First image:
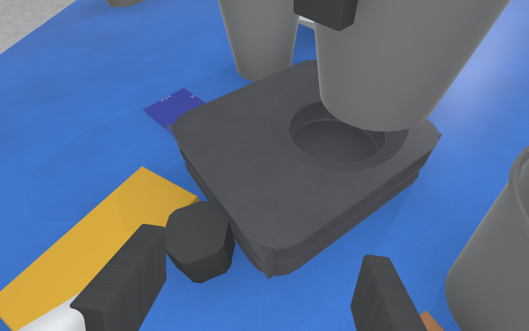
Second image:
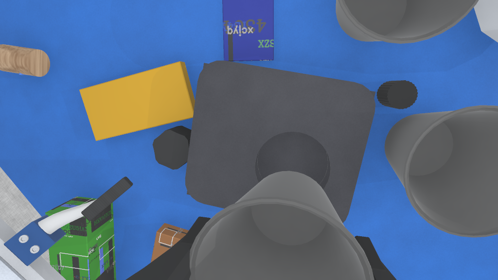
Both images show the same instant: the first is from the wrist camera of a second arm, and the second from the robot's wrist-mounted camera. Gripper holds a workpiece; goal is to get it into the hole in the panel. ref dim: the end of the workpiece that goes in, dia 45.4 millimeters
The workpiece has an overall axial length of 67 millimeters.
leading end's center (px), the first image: [375, 92]
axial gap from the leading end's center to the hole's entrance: 29.5 mm
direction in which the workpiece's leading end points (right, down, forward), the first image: [0.09, 0.62, 0.78]
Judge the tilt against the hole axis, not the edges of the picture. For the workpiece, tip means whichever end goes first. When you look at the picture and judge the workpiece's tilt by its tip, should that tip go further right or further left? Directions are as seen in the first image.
The tip should go further left.
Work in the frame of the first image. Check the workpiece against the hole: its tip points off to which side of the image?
Right
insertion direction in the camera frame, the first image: [0.04, 0.65, 0.76]
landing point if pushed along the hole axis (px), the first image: [360, 143]
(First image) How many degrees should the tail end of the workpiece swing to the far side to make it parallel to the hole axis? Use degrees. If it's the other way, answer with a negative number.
+3
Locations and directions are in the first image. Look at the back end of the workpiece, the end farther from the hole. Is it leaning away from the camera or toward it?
Toward it
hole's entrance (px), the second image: [292, 168]
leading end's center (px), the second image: [288, 209]
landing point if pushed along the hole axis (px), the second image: [289, 190]
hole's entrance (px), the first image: [336, 127]
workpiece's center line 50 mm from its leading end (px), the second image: [280, 259]
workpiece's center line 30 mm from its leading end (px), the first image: [394, 19]
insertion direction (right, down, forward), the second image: [0.15, -0.18, 0.97]
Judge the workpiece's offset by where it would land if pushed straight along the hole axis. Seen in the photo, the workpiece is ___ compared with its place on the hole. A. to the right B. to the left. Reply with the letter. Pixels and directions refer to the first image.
A
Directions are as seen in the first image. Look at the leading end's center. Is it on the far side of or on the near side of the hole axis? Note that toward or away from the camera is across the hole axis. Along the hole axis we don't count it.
near side
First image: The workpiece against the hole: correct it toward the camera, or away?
away
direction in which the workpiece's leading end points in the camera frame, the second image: [0.20, -0.18, 0.96]
